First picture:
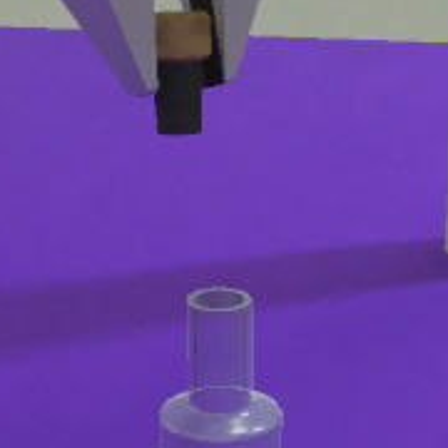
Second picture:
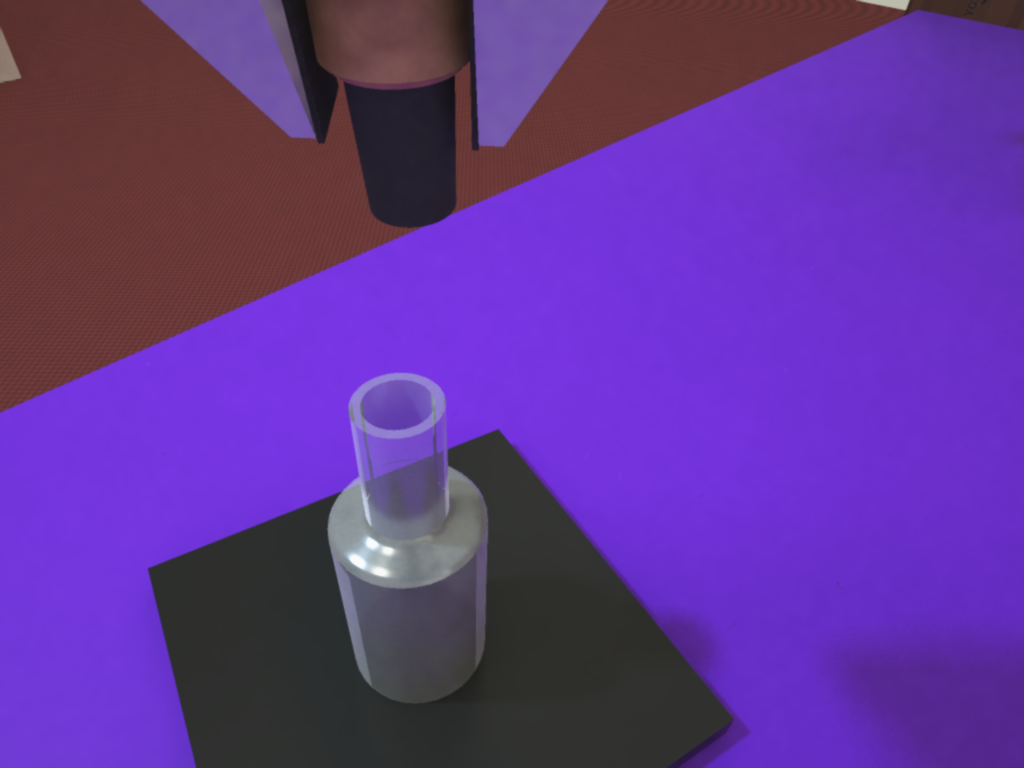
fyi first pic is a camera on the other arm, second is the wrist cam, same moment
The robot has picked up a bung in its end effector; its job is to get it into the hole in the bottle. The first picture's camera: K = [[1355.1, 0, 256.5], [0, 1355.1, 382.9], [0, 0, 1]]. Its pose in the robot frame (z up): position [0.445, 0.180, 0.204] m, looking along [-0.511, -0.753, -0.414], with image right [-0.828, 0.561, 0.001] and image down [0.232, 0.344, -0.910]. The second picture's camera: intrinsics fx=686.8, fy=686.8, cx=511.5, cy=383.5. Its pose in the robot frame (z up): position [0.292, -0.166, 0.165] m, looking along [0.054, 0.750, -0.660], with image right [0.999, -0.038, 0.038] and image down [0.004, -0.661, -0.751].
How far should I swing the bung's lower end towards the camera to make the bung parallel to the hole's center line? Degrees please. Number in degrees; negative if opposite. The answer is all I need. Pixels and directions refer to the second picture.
5.1

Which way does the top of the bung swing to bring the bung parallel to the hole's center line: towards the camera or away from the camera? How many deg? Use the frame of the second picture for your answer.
away, 5.1°

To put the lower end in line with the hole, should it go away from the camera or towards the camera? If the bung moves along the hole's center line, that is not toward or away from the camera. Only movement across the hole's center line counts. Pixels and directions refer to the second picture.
away

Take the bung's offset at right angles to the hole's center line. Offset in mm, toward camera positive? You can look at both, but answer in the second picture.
8.4 mm

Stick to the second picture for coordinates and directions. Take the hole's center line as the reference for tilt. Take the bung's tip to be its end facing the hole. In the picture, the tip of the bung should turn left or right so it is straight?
left

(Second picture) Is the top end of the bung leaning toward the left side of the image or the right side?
Left side
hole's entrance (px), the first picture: (219, 299)
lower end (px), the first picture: (179, 132)
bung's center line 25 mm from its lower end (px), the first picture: (175, 21)
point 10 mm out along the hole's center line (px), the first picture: (218, 260)
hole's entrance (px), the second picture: (397, 404)
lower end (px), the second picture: (413, 203)
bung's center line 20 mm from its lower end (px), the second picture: (394, 27)
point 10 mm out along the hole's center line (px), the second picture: (393, 357)
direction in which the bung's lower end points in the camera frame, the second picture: [-0.01, 0.68, 0.73]
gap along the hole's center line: 40.5 mm
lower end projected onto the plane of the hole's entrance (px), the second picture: (427, 437)
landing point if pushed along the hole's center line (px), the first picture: (183, 294)

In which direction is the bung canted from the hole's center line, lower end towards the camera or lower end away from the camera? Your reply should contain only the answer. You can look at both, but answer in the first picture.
towards
